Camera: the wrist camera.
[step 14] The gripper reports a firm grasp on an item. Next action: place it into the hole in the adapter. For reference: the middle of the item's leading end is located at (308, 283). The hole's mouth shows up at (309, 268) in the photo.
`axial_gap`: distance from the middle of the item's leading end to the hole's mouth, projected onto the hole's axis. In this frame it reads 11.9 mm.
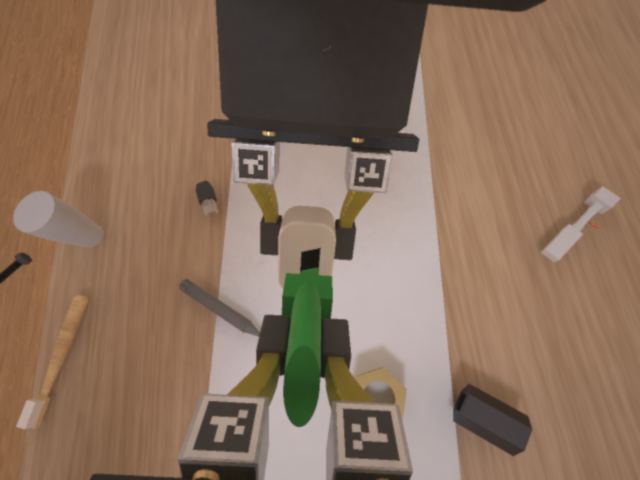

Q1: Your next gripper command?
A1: It's lined up and straight, so slide it straight in.

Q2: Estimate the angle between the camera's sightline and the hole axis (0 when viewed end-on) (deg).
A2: 33

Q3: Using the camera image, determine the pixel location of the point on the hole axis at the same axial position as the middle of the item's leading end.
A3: (308, 283)

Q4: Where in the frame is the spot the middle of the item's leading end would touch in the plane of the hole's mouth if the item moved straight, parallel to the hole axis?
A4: (309, 268)
